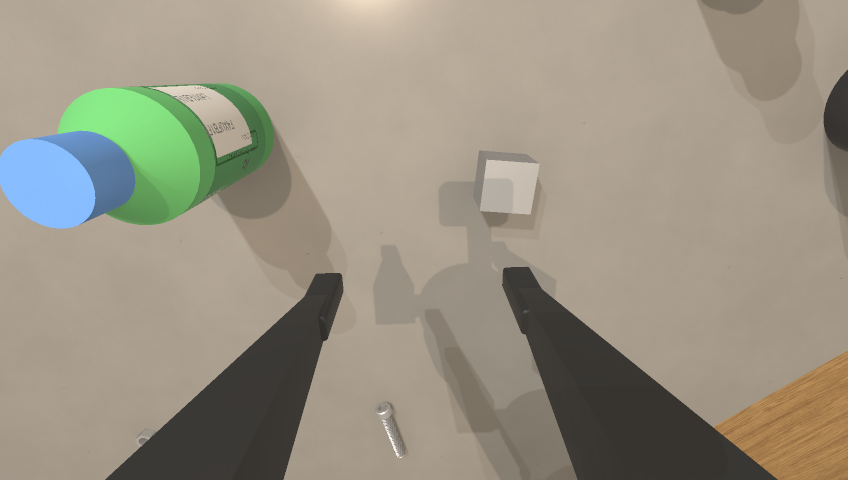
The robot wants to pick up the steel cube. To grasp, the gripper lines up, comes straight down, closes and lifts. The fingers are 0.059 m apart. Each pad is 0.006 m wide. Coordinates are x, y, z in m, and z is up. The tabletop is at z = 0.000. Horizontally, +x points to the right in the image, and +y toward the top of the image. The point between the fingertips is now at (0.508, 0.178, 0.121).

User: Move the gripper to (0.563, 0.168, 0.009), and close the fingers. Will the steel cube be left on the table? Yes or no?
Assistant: Yes
